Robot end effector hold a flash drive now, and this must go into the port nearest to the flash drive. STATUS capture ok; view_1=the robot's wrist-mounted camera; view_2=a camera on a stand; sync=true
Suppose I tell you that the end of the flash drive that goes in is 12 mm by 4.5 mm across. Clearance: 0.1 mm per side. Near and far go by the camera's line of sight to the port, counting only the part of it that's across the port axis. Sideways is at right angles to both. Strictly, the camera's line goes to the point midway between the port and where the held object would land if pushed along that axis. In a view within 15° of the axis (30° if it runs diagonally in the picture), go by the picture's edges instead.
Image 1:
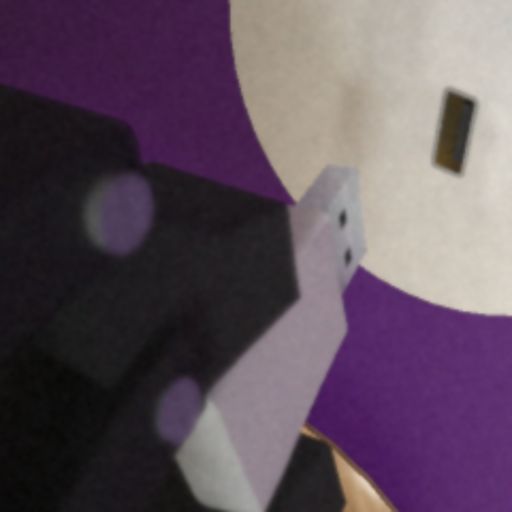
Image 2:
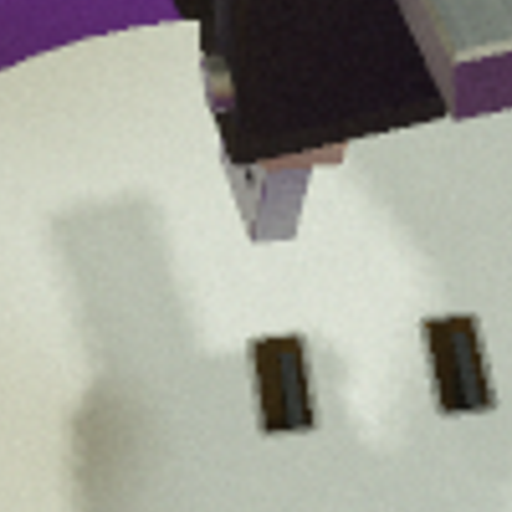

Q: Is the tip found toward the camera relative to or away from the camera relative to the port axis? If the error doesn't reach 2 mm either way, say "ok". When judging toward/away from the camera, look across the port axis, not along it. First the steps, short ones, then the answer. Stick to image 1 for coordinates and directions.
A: Image 1: tip at [347, 208], port at [454, 133]
Image 2: tip at [256, 197], port at [282, 383]
Let g be the gap along the axis, d the offset away from image 1's camera, and s the offset downward in image 1
s ≈ -1.2 mm
In image 1 it looks 16.2 mm out along the axis: 0.61 g + 0.8 d + 0.01 s = 16.2
In image 2 it looks 17.5 mm out along the axis: 0.67 g - 0.62 d - 0.41 s = 17.5
Solving: g = 25.9 mm, d = 0.5 mm
So: ok
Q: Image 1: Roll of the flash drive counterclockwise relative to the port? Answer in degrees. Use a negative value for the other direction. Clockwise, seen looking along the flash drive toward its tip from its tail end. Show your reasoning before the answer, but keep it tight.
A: Across its tip, its midline runs from [331, 206] to [363, 210]
Matched to the port, that would run from [331, 203] to [363, 213]
So it's rolled about 9° counterclockwise
So: 9
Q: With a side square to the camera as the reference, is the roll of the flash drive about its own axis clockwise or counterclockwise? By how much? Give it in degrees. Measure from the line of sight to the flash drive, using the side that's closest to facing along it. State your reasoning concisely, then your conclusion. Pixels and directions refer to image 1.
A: Across its tip, its midline runs from [331, 206] to [363, 210]
Square to the camera, that would run from [333, 197] to [361, 219]
So it's rolled about 36° counterclockwise
So: counterclockwise, 36°
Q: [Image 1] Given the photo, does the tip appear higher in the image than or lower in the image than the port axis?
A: higher
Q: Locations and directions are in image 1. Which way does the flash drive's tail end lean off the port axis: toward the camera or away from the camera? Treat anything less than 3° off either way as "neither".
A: toward
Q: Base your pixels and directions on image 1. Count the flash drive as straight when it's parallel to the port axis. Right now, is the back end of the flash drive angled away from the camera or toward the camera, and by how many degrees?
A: Toward the camera, 5 degrees
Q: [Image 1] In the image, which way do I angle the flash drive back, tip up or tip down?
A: Tip down
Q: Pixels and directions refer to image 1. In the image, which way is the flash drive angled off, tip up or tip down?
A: Tip up
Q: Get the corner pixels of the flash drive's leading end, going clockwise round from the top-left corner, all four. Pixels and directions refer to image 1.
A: [326, 163], [359, 167], [367, 251], [336, 246]
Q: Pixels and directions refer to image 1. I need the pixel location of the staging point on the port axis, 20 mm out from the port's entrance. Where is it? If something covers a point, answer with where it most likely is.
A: [380, 192]
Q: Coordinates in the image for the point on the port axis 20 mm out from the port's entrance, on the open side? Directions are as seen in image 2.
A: [273, 241]
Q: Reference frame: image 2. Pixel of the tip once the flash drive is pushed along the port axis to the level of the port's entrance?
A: [268, 383]
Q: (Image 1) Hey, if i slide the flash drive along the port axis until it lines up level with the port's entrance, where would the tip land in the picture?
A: [446, 128]
